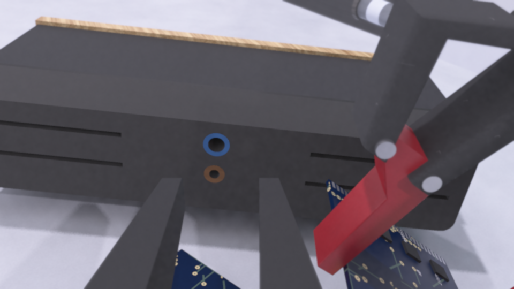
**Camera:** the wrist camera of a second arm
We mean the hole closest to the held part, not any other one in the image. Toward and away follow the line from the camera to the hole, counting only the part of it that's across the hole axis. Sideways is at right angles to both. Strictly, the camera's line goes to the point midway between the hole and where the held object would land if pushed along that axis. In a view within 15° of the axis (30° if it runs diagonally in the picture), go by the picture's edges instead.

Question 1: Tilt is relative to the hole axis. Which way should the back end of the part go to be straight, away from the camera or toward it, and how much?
Away from the camera, 2 degrees.
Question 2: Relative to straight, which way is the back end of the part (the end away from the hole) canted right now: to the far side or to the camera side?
Camera side
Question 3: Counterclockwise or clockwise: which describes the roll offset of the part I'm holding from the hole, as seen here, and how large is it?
Clockwise, 31°.
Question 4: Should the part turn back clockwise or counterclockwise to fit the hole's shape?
counterclockwise
